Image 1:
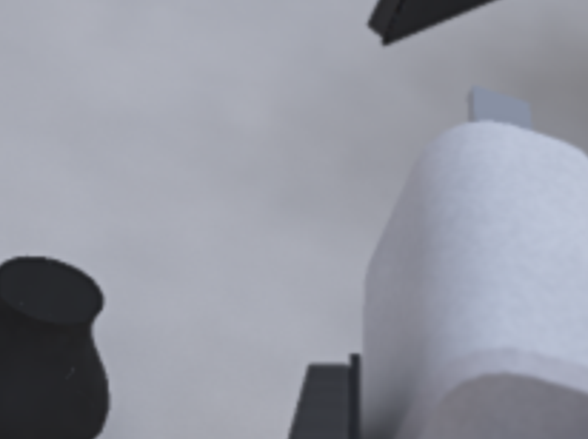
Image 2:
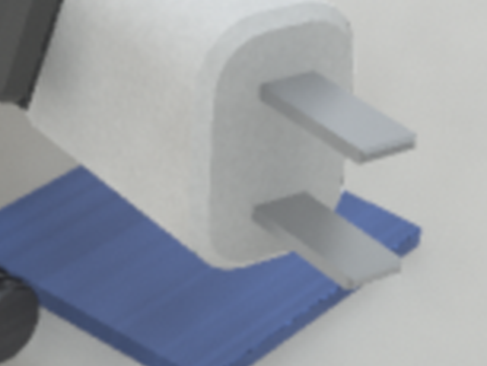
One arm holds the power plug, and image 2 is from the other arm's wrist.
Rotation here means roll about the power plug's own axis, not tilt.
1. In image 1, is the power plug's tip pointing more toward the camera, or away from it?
away
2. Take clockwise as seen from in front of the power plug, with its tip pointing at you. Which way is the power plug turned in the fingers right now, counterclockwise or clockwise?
counterclockwise
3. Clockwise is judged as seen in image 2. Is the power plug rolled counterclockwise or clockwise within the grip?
counterclockwise
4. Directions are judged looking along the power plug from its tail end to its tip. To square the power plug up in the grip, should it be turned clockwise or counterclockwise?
counterclockwise
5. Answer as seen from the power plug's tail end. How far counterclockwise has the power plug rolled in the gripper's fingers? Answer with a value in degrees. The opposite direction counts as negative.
-20
